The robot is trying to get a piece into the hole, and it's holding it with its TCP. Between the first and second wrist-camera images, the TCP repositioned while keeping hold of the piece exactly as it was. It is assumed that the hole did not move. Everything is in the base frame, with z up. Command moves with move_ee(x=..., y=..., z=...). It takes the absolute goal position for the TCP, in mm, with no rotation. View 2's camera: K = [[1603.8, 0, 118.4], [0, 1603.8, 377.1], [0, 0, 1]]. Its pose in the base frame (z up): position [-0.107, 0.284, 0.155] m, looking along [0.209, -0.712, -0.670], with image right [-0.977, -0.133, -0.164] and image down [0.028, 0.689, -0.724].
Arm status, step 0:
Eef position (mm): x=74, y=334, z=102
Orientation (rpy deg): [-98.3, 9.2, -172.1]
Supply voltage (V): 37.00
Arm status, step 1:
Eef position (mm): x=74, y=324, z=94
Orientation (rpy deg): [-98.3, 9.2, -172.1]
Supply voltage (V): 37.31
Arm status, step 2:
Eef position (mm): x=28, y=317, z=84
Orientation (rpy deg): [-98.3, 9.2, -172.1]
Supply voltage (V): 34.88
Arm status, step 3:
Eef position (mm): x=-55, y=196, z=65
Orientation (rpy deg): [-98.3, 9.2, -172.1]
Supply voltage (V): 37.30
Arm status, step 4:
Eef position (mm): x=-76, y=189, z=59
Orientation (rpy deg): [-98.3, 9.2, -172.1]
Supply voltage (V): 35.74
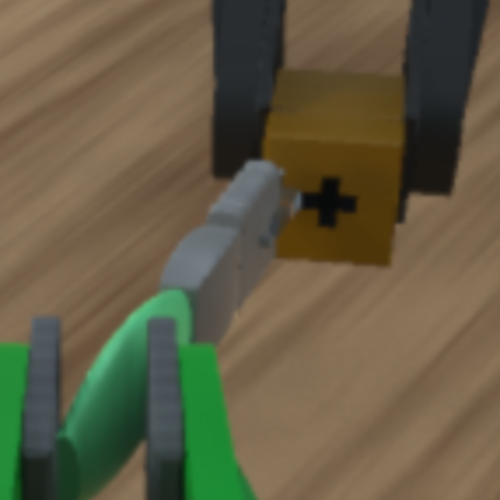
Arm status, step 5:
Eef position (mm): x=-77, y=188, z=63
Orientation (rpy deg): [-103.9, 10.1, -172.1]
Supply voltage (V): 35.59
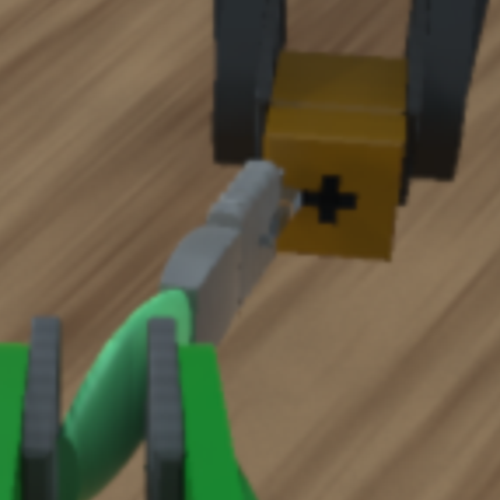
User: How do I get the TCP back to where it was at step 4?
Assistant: move_ee(x=-76, y=189, z=59)
